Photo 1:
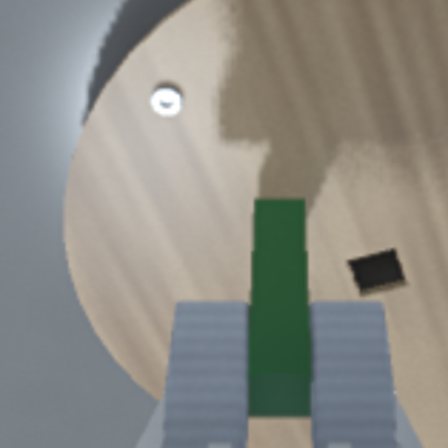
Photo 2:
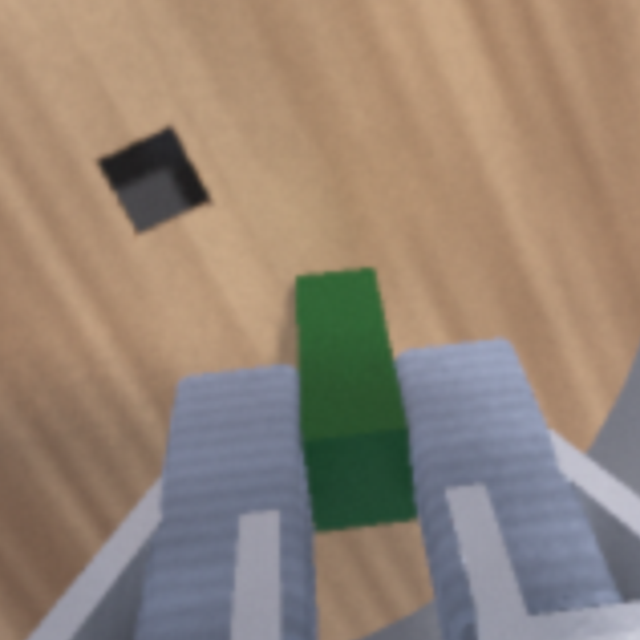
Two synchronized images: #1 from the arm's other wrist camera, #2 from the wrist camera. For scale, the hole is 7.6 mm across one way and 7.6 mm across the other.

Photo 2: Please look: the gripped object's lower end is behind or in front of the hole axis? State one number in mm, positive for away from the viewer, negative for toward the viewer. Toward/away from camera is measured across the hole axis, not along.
10
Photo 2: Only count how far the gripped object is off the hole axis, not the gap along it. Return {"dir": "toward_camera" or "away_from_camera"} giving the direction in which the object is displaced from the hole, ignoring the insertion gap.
{"dir": "away_from_camera"}
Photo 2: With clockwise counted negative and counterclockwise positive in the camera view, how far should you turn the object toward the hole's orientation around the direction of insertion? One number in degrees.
+19°
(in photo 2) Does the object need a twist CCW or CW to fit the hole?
It needs a 19° twist CCW.
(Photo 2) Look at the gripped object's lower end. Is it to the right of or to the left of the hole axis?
Right
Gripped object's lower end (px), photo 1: (279, 219)
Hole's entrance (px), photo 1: (377, 273)
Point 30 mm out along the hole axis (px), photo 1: (394, 423)
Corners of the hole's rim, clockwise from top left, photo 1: (346, 261), (395, 249), (407, 285), (360, 297)
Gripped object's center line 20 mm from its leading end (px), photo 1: (279, 313)
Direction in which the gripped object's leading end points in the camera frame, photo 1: [0.00, -0.59, 0.81]
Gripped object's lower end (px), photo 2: (339, 308)
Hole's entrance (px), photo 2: (154, 183)
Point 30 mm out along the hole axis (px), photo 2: (120, 296)
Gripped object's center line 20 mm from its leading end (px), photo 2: (350, 397)
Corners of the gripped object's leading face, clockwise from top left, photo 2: (294, 275), (374, 266), (382, 340), (305, 349)
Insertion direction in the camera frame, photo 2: [-0.13, -0.43, 0.89]
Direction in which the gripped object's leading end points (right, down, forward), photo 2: [-0.12, -0.44, 0.89]
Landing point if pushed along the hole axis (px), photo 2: (337, 297)
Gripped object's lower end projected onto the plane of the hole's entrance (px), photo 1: (279, 206)
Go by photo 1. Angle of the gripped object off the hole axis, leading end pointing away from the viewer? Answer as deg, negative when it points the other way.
0
